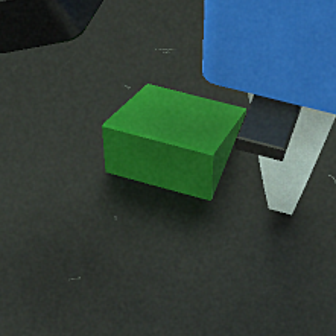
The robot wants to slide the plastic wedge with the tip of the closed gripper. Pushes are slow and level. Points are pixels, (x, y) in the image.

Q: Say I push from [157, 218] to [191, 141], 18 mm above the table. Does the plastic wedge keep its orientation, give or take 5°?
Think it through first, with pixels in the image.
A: In the image, it goes mostly up.
The center of mass is at [172, 138]. Projected to the push's height, it's at [172, 126].
The push's line passes right of the center of mass.
Pushing up, right of the center of mass, turns it counterclockwise.
Answer: No.
